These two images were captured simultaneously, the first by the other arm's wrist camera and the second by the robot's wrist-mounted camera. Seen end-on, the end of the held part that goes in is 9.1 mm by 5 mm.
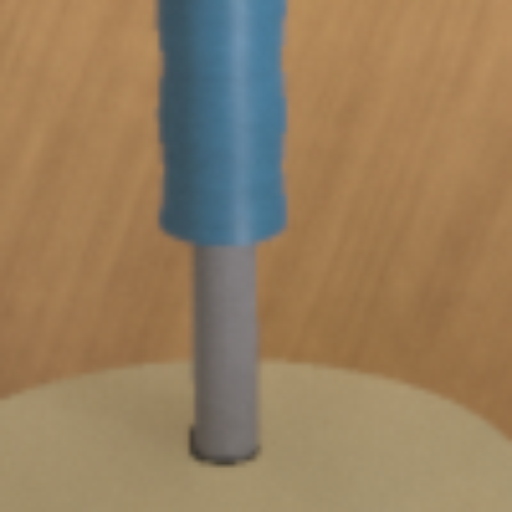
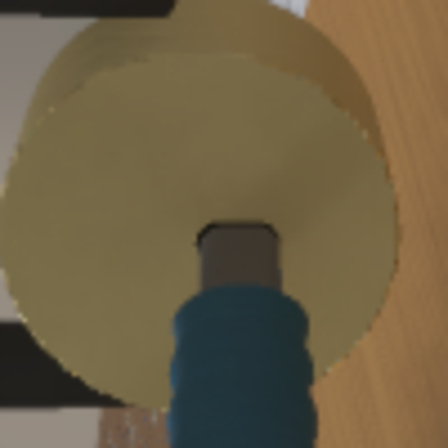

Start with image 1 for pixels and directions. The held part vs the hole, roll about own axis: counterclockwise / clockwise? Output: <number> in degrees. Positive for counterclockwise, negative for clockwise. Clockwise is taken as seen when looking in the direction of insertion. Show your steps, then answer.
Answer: Across its tip, its midline runs from [196, 437] to [256, 437]
Matched to the hole, that would run from [196, 437] to [256, 437]
So it's rolled about 0°
Answer: 0

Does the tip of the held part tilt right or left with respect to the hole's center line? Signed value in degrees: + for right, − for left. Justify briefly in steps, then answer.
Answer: Tip at [226, 437]
30 mm back along its center line: [221, 62]
If it were straight, that would be at [220, 62]
The difference has a component of 0.8 px right
At about 13.13 px/mm, that's 0.8 / 13.13 = 0.1 mm
Its rear end leans asin(0.1 / 30) = 0° that way
Answer: 0

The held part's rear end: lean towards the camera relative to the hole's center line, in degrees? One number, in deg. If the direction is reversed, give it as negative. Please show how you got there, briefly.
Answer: If it were straight, the held part would be seen about 68° from end-on
It's seen about 68° from end-on
Its rear end leans 68 - 68 = 0°
Answer: 0
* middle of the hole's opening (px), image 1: [223, 440]
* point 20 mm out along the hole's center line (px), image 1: [220, 192]
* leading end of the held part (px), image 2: [239, 245]
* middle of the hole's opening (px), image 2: [237, 243]
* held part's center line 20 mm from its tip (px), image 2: [241, 339]
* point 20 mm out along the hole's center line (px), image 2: [238, 336]
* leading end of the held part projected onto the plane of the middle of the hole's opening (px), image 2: [239, 244]
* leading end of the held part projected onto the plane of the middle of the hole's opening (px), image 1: [226, 439]
